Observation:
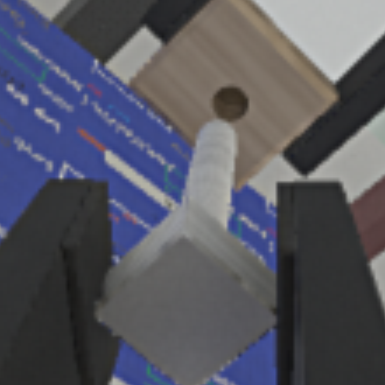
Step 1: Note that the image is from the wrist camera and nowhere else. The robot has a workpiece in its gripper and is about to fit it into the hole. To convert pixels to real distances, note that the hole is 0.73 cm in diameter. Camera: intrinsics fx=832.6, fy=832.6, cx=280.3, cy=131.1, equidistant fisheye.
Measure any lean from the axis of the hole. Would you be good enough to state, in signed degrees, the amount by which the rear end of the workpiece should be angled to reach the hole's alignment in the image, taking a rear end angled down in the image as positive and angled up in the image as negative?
-3°
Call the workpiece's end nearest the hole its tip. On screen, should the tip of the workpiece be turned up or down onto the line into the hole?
down
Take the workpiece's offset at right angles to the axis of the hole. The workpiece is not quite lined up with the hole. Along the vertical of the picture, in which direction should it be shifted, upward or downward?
Downward
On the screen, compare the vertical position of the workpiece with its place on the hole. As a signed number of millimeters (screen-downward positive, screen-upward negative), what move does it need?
+1.1 mm
